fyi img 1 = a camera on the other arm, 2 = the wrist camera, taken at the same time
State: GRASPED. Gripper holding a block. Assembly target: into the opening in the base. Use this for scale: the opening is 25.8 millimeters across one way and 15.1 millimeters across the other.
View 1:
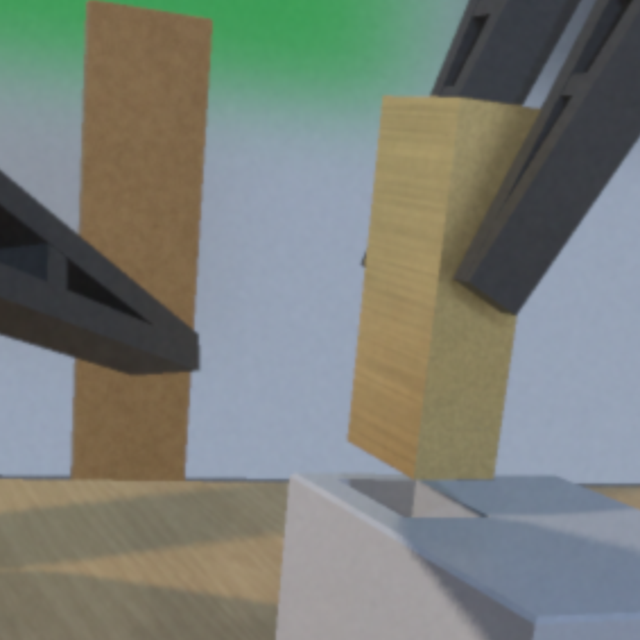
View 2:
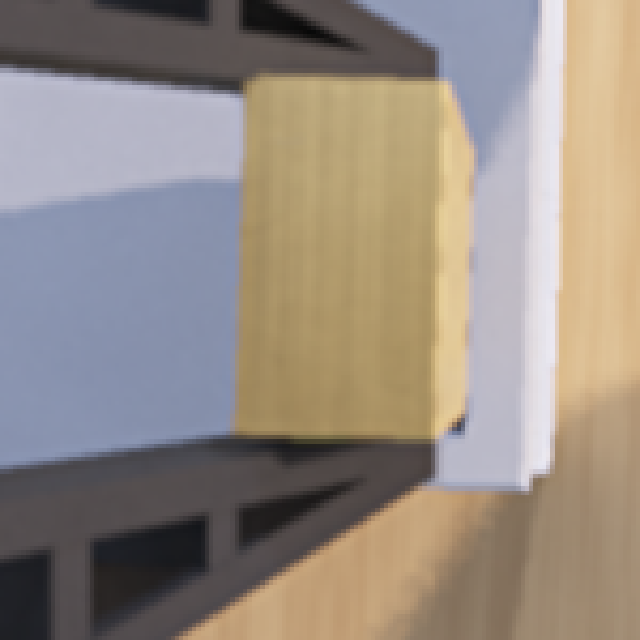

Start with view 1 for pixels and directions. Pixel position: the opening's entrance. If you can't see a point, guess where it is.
(410, 497)
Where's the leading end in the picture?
(417, 459)
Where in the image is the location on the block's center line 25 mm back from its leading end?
(437, 297)
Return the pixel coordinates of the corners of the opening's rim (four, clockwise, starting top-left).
(336, 479), (416, 479), (491, 517), (404, 517)
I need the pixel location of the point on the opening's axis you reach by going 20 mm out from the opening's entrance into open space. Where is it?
(425, 371)
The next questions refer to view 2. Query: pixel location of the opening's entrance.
(391, 304)
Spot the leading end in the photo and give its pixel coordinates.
(396, 277)
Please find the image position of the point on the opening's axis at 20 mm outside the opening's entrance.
(372, 309)
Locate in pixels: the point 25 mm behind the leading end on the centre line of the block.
(374, 269)
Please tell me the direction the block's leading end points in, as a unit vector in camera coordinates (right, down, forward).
[-0.07, 0.04, 1.00]
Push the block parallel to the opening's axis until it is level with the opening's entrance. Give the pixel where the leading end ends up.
(402, 277)
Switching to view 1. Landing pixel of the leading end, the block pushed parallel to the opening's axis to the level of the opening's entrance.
(412, 501)
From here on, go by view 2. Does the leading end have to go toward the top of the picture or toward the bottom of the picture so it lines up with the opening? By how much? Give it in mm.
down, 2.6 mm
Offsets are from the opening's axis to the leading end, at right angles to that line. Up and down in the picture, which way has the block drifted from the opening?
Up
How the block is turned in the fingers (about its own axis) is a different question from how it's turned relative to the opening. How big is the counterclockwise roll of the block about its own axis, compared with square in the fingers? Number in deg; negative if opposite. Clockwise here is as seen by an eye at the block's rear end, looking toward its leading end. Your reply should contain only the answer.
-1
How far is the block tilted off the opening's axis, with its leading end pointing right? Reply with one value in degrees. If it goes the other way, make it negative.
-1
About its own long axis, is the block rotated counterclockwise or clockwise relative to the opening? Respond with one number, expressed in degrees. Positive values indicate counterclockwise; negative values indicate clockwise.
0
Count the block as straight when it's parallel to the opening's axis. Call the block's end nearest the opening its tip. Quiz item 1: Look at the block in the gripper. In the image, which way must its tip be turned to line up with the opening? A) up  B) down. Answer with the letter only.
A
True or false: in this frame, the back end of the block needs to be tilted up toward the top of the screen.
False
